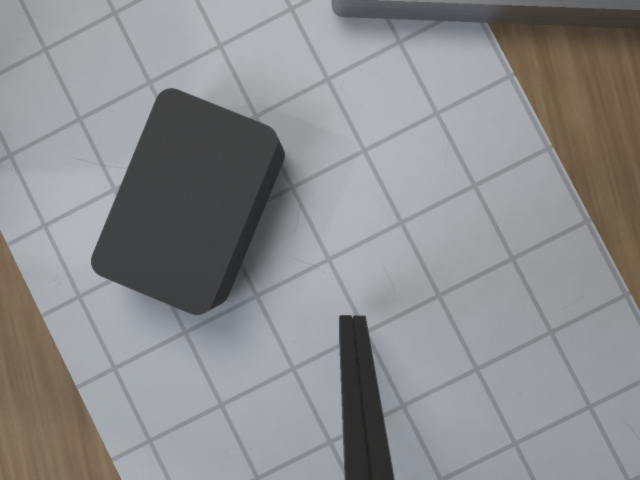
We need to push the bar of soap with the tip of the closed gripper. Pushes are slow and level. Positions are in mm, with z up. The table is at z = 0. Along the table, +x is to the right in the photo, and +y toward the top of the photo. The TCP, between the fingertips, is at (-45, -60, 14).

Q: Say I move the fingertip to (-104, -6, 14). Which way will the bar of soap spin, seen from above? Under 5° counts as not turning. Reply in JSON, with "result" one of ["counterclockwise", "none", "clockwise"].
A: {"result": "counterclockwise"}
